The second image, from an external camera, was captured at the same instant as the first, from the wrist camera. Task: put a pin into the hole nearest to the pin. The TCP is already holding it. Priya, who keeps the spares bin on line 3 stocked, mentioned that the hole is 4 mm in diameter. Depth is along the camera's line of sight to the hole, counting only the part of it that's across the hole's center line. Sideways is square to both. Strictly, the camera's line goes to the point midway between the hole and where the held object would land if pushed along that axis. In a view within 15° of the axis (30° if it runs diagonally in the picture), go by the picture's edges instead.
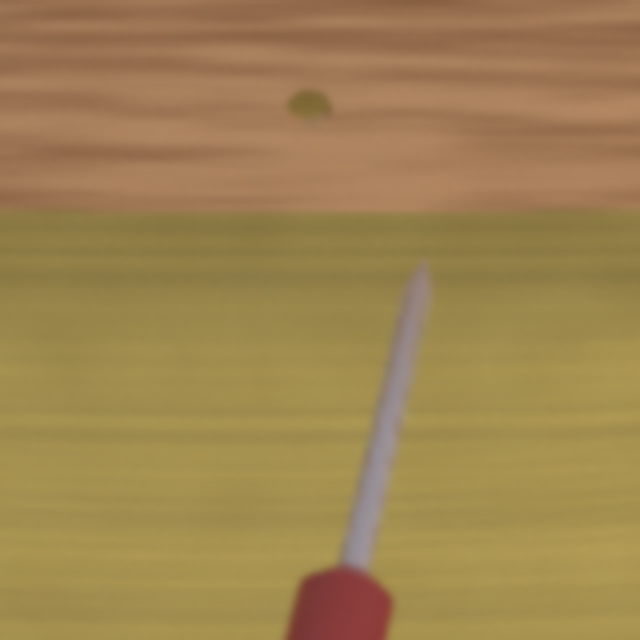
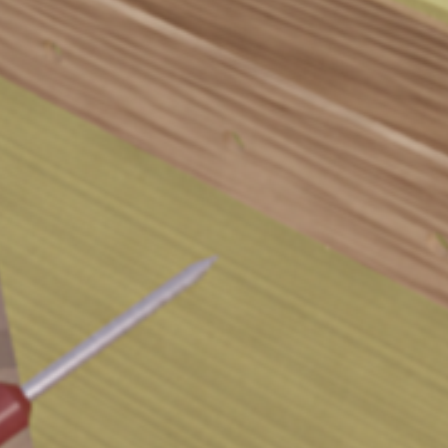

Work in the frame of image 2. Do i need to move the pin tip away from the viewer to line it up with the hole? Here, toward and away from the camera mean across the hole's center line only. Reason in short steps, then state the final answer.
Image 2: tip at (217, 256), hole at (233, 142)
Image 1: tip at (424, 261), hole at (308, 109)
Let g be the gap along the axis, d the offset away from image 2's camera, and s the offset downward in image 2
s ≈ 10.7 mm
In image 2 it looks 10.8 mm out along the axis: 0.85 g + 0.53 d - 0.01 s = 10.8
In image 1 it looks 8.3 mm across the axis (right is positive): -0.74 d + 0.67 s = 8.3
Solving: g = 13.8 mm, d = -1.5 mm
So: yes
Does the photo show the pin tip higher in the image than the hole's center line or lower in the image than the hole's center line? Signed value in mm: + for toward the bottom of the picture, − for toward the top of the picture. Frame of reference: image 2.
10.7
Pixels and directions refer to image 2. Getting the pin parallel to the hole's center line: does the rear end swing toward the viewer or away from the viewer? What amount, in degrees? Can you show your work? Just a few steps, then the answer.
If it were straight, the pin would be seen about 60° from end-on
It's seen about 78° from end-on
Its rear end leans 78 - 60 = 18° away from the viewer, so its tip points toward the viewer
So: 18° toward
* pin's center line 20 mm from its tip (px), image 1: (380, 454)
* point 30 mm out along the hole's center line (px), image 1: (328, 326)
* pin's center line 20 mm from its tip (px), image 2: (95, 344)
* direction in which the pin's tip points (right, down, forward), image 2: [0.79, -0.54, 0.29]
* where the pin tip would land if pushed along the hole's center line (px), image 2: (286, 200)
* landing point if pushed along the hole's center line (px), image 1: (409, 167)
